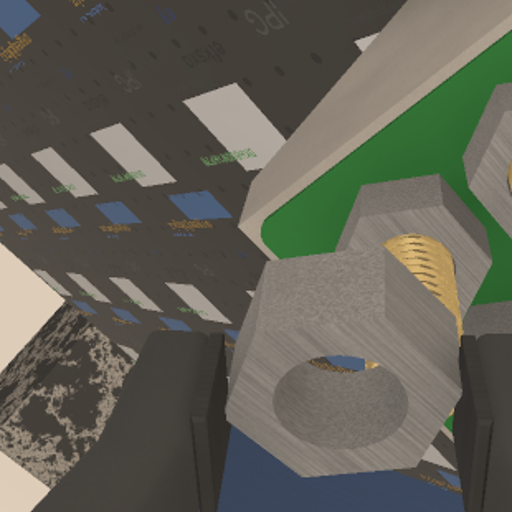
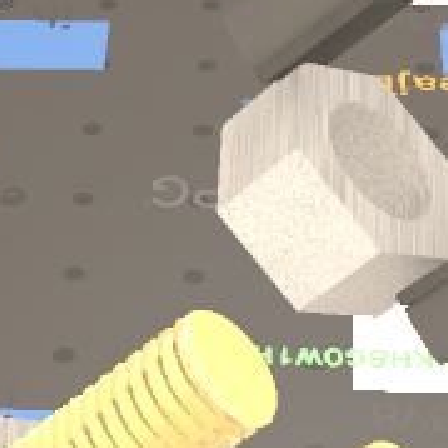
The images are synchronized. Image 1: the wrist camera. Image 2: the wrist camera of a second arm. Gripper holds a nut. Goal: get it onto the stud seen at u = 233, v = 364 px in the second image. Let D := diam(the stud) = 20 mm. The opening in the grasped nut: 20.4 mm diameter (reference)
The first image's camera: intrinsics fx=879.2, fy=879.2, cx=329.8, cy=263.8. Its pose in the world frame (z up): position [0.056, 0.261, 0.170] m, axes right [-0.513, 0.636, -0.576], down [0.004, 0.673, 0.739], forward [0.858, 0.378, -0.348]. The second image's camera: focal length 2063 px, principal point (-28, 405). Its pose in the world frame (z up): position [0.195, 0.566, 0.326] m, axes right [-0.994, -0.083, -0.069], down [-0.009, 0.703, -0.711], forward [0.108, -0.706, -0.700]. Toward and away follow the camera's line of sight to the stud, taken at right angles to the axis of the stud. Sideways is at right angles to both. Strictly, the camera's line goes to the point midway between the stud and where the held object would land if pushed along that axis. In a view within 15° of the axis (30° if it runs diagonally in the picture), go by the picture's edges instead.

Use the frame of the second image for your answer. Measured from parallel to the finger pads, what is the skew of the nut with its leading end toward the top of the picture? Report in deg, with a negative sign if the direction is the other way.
-2
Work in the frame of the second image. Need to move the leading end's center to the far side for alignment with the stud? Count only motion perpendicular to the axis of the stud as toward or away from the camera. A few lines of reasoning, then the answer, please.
The second image: leading end at (298, 222), stud at (233, 364)
The first image: leading end at (343, 328), stud at (417, 388)
Let g be the gap along the axis, d the offset away from the second image's camera, and s the offset downward in the second image
s ≈ -11.1 mm
In the second image it looks 20.2 mm out along the axis: 0.89 g + 0.46 d + 0.01 s = 20.2
In the first image it looks -10.2 mm out along the axis: 0.62 g - 0.78 d - 0.02 s = -10.2
Solving: g = 11.3 mm, d = 22.3 mm
So: No
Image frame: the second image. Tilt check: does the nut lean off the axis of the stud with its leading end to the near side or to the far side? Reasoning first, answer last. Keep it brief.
Leading end at (298, 222)
10 mm back along its center line: (346, 186)
If it were straight, that would be at (349, 184)
The difference has a component of 3.5 px to the near side
At about 2.59 px/mm, that's 3.5 / 2.59 = 1.4 mm
Its rear end leans asin(1.4 / 10) = 8° that way, so its leading end points to the far side
So: Far side
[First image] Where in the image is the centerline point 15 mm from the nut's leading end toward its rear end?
(340, 394)
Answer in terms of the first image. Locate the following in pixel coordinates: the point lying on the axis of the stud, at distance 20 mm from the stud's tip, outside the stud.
(421, 462)
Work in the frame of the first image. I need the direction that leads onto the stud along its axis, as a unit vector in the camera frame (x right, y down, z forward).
[0.05, -0.50, 0.86]
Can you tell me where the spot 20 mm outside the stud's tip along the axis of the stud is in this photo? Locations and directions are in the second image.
(339, 289)
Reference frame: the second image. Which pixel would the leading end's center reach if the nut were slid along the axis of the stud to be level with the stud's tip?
(242, 264)
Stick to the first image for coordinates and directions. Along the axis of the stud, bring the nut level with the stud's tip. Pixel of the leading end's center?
(346, 291)
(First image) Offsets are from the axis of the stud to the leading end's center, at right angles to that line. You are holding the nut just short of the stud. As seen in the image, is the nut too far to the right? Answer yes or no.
No
